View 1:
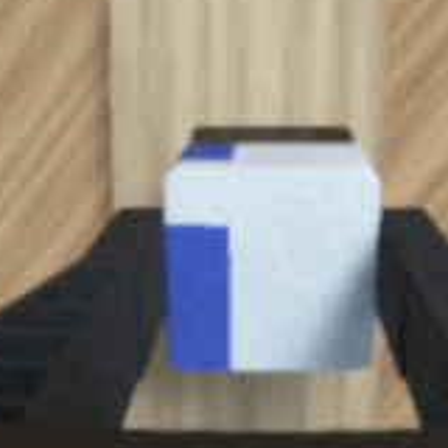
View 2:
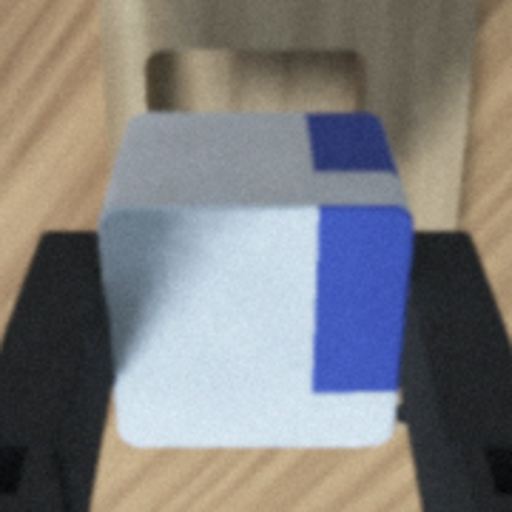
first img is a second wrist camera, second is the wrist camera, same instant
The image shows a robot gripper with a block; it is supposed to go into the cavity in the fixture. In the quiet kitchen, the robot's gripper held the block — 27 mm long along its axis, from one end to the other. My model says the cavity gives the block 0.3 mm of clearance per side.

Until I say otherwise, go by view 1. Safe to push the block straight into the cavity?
Yes. It's lined up and straight, so guide it straight in.
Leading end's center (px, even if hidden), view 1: [272, 233]
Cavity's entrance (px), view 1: [271, 206]
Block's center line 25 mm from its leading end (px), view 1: [271, 271]
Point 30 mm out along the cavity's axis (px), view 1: [271, 242]
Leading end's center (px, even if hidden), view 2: [255, 225]
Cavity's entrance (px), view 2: [255, 152]
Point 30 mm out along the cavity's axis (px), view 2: [255, 245]
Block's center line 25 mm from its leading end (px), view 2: [256, 330]
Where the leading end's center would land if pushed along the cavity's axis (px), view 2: [255, 152]
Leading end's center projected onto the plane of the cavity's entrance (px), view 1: [272, 205]

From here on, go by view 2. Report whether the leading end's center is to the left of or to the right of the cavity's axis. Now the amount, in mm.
0 mm
